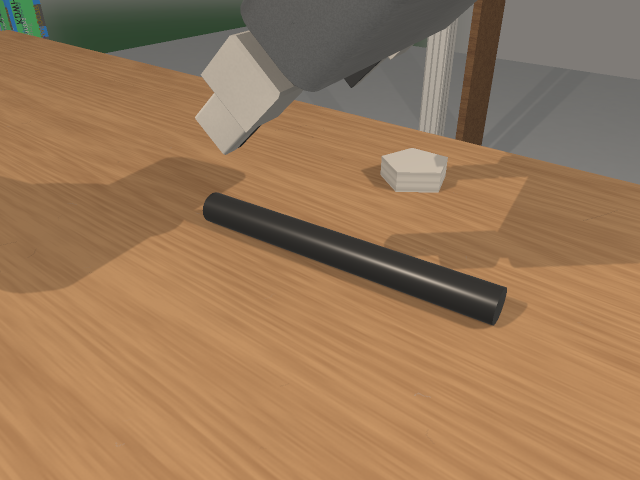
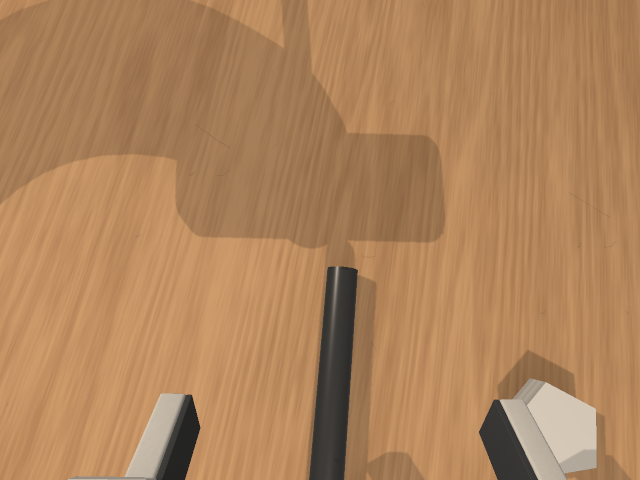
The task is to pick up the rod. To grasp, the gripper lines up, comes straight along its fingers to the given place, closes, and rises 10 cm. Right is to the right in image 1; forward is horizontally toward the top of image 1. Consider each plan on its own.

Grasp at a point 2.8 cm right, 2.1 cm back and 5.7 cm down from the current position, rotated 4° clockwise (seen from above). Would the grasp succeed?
No.

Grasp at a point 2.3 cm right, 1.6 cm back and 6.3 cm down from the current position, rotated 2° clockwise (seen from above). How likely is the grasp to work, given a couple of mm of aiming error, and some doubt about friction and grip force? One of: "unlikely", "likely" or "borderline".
likely

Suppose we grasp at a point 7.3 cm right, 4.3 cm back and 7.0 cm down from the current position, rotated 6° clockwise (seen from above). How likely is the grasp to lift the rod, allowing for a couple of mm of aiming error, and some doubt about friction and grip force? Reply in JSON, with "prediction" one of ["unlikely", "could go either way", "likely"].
{"prediction": "likely"}

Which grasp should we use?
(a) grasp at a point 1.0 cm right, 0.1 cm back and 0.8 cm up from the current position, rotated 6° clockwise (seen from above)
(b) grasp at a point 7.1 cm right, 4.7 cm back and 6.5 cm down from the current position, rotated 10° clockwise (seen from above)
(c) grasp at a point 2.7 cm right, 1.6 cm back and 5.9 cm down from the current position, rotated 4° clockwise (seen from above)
(b)

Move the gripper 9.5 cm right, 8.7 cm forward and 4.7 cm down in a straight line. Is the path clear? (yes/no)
yes

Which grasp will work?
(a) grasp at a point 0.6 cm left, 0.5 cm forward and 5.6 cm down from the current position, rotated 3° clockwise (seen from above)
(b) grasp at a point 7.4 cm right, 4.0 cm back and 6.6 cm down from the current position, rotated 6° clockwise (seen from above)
(b)

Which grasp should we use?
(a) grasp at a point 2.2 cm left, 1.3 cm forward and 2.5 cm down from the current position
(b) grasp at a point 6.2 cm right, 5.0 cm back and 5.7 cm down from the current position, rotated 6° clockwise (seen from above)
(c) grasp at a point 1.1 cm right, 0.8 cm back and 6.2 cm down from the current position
(c)

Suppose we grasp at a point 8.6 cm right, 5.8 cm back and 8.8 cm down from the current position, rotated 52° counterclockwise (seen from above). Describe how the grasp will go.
A finger hits the table on the way in.

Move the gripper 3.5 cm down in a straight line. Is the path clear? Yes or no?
Yes
